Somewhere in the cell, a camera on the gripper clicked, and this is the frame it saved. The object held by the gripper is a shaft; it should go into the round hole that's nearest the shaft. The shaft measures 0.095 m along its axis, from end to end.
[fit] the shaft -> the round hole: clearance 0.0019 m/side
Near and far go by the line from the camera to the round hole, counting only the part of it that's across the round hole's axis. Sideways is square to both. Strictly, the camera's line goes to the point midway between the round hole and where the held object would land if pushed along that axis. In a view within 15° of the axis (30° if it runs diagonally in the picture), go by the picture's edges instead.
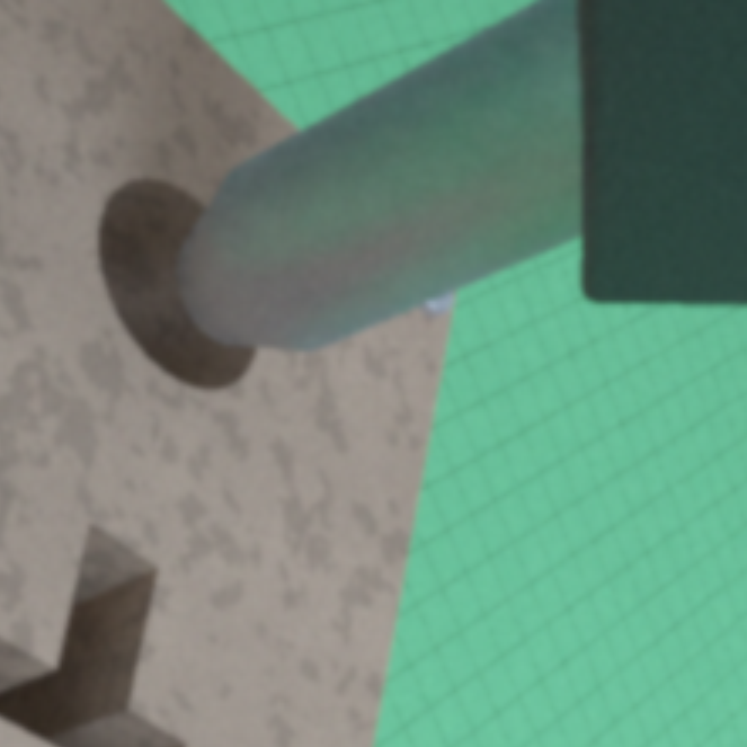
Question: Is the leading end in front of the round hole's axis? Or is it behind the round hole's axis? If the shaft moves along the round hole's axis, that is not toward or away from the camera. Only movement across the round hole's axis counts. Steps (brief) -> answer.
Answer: Leading end at [215, 290], round hole at [182, 285]
Gap along the axis ≈ 7.1 mm
Pushed straight in, it lands at [177, 313]
Its miss has a component of 18.1 px toward the viewer
Scale that way ≈ 6.08 px/mm
Offset = 18.1 / 6.08 = 3.0 mm
=> in front
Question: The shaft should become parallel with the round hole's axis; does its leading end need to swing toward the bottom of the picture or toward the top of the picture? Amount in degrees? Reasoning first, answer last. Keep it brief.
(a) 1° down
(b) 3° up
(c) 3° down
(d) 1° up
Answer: Leading end at [215, 290]
50 mm back along its center line: [565, 119]
If it were straight, that would be at [553, 90]
The difference has a component of 32.3 px toward the bottom of the picture
At about 12.43 px/mm, that's 32.3 / 12.43 = 2.6 mm
Its tail end leans asin(2.6 / 50) = 3° that way, so its leading end points toward the top of the picture
=> c
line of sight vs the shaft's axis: 47°
